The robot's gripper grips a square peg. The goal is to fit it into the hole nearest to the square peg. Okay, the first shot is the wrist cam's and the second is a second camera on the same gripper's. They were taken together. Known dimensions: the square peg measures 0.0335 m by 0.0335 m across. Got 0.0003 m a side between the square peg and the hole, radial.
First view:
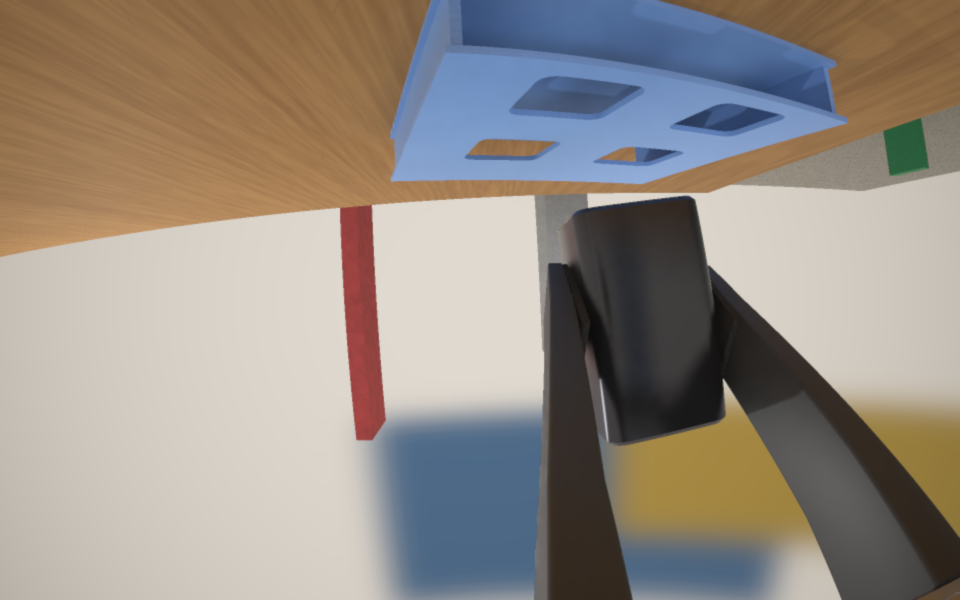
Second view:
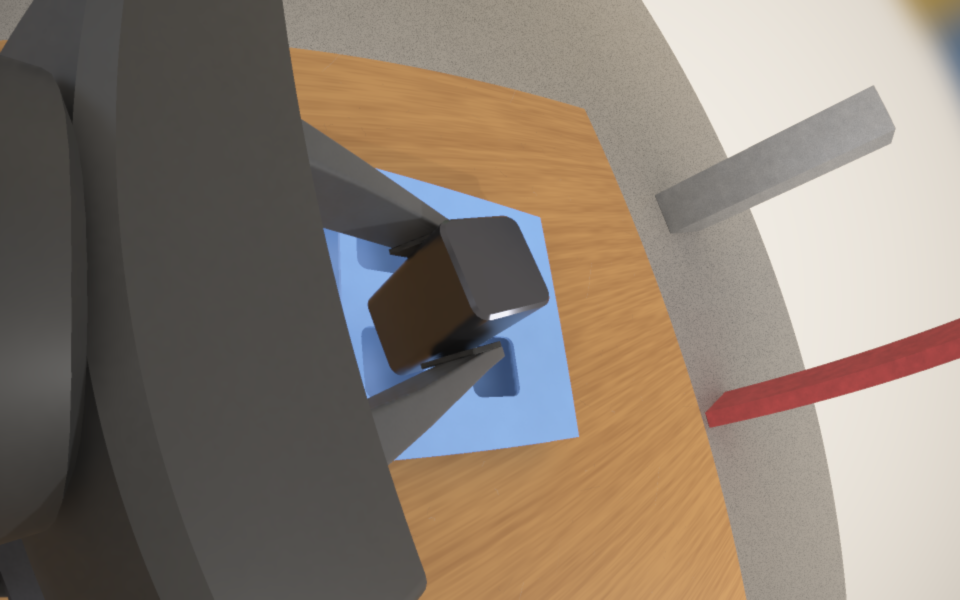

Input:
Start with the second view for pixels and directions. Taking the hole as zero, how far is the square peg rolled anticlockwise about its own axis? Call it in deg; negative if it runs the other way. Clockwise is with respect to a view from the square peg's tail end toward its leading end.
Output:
15
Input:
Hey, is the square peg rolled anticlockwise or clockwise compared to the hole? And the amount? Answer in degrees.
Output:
Anticlockwise, 15°
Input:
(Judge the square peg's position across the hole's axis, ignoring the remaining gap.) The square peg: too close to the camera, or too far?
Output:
Too close
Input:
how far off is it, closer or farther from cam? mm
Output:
closer, 10 mm
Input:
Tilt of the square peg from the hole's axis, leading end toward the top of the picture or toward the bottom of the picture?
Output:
Down
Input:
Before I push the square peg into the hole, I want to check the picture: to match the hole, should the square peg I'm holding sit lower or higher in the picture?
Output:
lower
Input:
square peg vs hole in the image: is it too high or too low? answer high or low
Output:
high
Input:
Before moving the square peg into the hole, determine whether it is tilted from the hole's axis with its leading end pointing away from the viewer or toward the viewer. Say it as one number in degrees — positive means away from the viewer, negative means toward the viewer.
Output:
3
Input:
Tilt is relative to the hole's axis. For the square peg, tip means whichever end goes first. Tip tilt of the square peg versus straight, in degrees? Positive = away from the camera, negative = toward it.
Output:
+3°
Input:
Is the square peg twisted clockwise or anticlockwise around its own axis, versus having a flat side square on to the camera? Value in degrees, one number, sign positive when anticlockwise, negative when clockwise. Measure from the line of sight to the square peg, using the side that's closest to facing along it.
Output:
-21
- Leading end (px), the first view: (621, 212)
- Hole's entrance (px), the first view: (574, 100)
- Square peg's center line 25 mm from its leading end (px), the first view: (637, 303)
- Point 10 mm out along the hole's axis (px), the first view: (577, 131)
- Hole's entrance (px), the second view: (395, 363)
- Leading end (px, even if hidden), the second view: (413, 329)
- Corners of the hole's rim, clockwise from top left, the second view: (360, 325), (422, 330), (429, 398), (366, 399)
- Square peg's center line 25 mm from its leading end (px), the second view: (445, 304)
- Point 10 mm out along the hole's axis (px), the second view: (406, 358)
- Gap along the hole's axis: 36 mm
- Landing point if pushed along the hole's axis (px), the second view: (370, 350)
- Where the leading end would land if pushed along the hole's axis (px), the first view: (610, 88)
